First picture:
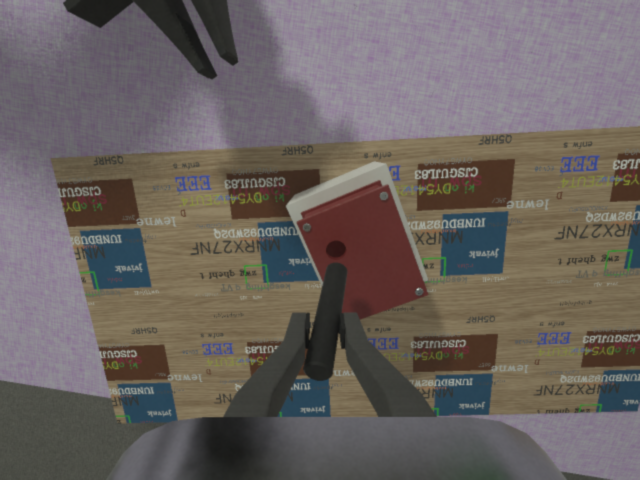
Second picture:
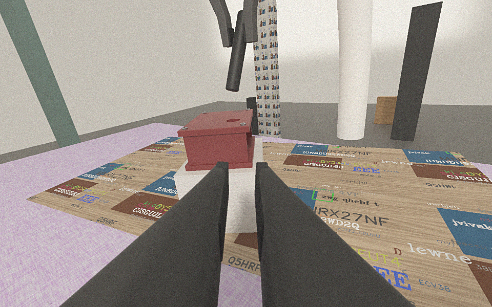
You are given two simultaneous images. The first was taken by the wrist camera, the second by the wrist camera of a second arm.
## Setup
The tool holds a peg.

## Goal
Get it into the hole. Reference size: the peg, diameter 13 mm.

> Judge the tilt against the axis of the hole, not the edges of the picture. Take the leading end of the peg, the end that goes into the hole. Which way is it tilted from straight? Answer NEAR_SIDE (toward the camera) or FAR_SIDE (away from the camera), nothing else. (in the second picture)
NEAR_SIDE
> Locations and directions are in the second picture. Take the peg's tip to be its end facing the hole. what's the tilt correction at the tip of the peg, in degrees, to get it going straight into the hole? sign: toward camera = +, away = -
-12°
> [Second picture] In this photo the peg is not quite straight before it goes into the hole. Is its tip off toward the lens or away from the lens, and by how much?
Toward the lens, 12°
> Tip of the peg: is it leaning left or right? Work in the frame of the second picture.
Left.
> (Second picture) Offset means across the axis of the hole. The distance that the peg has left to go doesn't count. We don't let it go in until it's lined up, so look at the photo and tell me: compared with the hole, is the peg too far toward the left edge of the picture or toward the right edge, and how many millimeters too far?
Toward the right edge, 2 mm
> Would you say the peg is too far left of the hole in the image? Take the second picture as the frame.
No
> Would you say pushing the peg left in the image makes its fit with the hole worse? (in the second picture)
No
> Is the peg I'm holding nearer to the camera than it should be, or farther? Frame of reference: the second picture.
It's farther than it should be.
